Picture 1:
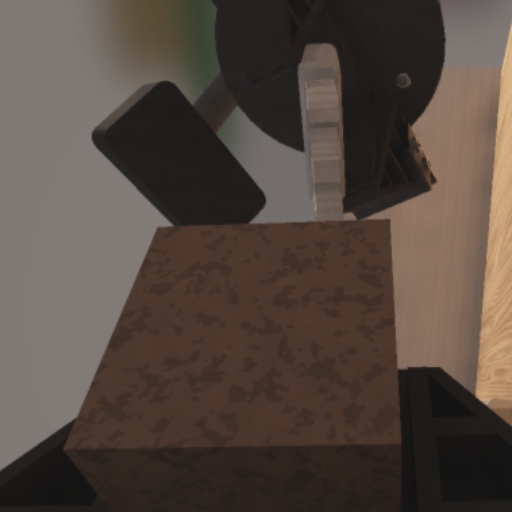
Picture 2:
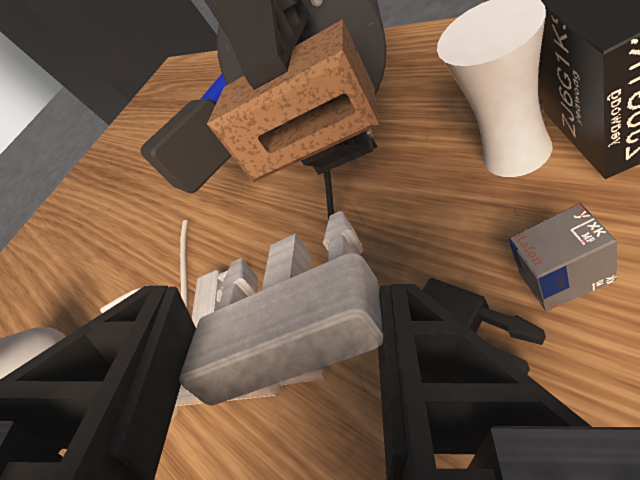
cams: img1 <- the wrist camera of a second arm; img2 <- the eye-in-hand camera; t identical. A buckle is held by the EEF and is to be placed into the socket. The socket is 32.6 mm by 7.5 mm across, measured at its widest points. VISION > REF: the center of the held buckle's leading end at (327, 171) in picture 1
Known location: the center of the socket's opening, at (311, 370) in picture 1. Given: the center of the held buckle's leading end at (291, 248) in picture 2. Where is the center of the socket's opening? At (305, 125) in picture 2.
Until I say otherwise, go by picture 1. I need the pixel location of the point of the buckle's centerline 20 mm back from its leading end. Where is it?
(322, 133)

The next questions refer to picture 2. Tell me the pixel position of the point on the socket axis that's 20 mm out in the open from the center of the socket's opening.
(301, 159)

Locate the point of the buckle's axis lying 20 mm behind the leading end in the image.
(282, 315)

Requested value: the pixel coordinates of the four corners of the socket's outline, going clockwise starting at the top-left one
(256, 137), (346, 91), (356, 112), (268, 154)

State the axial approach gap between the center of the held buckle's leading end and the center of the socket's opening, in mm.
57.1 mm

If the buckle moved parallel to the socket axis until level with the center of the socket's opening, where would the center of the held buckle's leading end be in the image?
(306, 122)

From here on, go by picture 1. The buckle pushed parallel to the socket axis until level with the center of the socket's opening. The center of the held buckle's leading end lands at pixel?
(308, 374)

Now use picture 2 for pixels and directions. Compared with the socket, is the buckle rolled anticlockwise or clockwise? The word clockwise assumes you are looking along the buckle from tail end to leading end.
anticlockwise

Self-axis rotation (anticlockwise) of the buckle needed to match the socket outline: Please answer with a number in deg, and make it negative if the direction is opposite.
-2

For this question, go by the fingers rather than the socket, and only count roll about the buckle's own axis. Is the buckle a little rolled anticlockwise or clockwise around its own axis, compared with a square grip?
anticlockwise

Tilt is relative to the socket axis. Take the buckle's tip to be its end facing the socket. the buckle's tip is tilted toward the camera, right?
no

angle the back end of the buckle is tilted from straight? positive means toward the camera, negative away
+7°

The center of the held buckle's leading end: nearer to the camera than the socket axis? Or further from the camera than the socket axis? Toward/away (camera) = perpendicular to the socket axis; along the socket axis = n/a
nearer

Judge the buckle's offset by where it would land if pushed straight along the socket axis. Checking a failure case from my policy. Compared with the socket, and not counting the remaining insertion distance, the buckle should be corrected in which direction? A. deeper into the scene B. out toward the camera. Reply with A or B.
A

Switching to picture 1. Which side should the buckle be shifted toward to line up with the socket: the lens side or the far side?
the lens side
